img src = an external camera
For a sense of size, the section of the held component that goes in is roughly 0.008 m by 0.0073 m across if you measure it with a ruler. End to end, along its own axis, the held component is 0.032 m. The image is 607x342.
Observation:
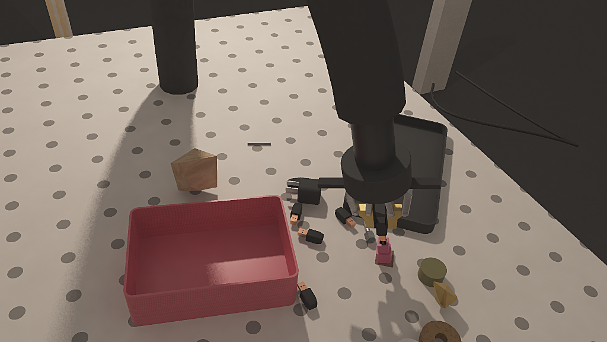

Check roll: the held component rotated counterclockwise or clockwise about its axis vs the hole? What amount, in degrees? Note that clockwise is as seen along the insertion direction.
Unclear from this view: somewhere between 39° clockwise and 7° counterclockwise. I'd look again from closer, or from another side.
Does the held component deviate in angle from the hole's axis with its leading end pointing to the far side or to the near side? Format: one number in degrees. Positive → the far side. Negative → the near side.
0
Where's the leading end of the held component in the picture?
(382, 238)
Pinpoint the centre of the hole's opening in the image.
(382, 241)
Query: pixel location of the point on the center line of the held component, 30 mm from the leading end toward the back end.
(381, 221)
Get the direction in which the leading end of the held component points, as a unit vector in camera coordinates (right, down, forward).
[0.16, 0.76, 0.63]
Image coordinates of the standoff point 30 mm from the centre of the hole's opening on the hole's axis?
(381, 224)
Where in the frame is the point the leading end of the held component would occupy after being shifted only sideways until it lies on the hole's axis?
(382, 238)
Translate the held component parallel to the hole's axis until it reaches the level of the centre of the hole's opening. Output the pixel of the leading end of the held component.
(382, 241)
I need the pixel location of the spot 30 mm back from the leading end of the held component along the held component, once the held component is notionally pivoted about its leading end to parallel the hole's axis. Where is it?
(381, 221)
